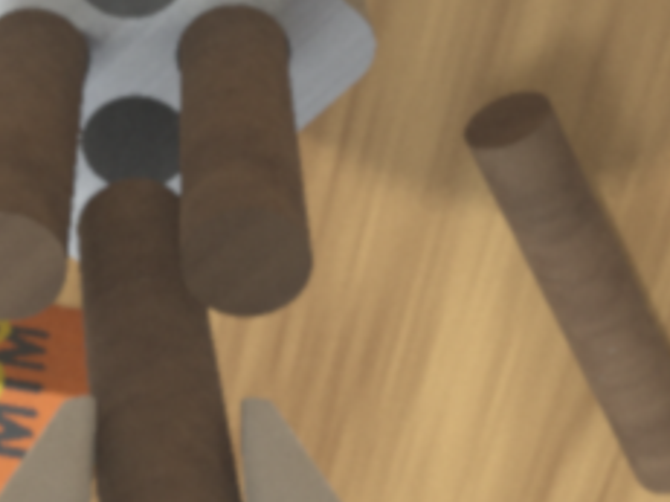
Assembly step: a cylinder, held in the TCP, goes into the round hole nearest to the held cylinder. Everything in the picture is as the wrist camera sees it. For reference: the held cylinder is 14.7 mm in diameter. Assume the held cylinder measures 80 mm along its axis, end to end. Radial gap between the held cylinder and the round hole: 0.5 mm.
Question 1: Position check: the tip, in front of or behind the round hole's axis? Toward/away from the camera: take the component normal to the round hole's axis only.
in front
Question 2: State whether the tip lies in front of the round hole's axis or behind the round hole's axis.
in front
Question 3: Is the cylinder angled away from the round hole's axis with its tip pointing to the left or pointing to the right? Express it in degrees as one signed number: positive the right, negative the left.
-5
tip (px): (134, 227)
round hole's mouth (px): (136, 143)
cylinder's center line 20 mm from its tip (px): (147, 326)
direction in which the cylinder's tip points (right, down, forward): [-0.09, -0.53, 0.84]
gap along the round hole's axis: 26.8 mm
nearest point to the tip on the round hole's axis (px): (132, 251)
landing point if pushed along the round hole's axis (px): (138, 121)
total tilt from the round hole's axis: 6 deg
